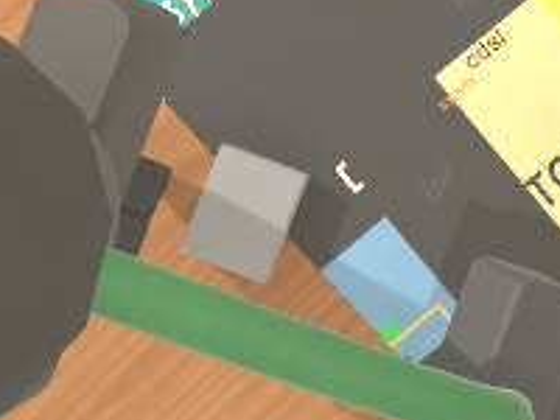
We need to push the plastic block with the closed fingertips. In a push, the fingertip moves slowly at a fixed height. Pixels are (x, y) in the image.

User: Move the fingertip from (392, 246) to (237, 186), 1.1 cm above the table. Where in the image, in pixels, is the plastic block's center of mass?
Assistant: (245, 212)

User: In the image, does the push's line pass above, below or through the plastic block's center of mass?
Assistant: Above it

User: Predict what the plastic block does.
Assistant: It slides, and turns counterclockwise by about 30° (seen from above).
